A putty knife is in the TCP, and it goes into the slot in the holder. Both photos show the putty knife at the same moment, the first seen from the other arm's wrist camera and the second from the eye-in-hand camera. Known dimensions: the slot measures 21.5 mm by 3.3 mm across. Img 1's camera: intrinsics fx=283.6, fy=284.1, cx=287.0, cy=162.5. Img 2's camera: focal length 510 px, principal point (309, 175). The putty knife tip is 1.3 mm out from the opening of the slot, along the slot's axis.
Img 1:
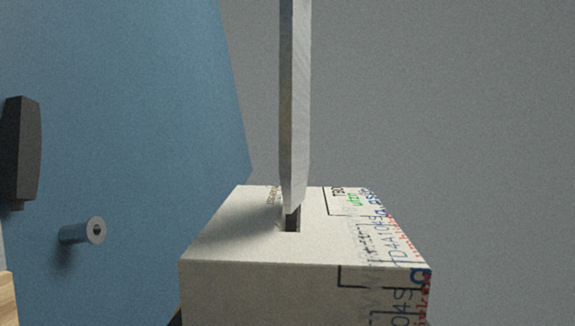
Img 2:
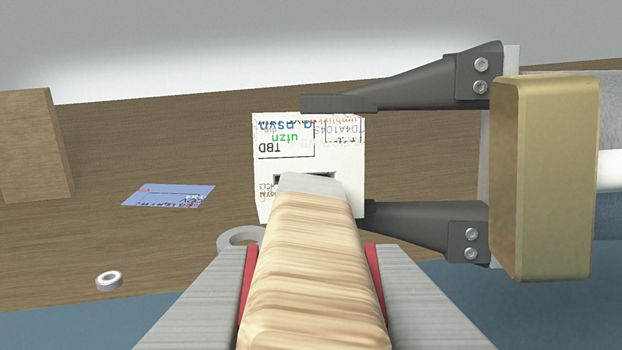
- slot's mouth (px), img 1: (289, 208)
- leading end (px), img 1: (296, 205)
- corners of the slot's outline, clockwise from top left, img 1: (285, 192), (298, 192), (296, 230), (278, 229)
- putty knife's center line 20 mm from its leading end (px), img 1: (297, 109)
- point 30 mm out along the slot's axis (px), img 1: (291, 62)
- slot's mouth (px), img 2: (305, 179)
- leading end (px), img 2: (310, 176)
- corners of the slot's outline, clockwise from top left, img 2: (274, 176), (335, 173), (335, 182), (275, 185)
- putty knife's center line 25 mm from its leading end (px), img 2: (311, 193)
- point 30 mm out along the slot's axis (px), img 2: (320, 200)
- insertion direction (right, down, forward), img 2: [-0.16, -0.20, 0.97]
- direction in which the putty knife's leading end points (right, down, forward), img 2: [0.00, -0.21, 0.98]
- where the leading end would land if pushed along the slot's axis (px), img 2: (310, 175)
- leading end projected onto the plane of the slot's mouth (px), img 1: (296, 211)
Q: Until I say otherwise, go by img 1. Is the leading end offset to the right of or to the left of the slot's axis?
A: right
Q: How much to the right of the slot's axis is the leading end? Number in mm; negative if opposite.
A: +1.3
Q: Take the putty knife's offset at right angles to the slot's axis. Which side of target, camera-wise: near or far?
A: Near.
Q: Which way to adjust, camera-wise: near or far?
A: Far.
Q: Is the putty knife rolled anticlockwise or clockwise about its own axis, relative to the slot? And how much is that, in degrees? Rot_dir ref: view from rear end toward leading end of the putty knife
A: 10 degrees clockwise
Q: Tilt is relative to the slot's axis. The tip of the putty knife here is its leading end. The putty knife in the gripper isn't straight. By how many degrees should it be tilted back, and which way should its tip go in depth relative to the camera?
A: 9°, tip away from the camera
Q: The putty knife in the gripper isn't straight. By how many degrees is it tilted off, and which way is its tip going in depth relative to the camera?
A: 9°, tip toward the camera
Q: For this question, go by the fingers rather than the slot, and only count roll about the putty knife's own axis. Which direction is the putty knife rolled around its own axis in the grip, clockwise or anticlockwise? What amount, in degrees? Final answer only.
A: 10 degrees clockwise
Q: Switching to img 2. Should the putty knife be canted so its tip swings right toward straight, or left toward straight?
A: Left
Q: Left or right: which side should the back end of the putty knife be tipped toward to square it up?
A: Right
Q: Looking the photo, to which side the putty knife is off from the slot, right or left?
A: Right
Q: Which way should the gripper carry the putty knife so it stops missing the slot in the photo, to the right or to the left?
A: It should carry it to the left.
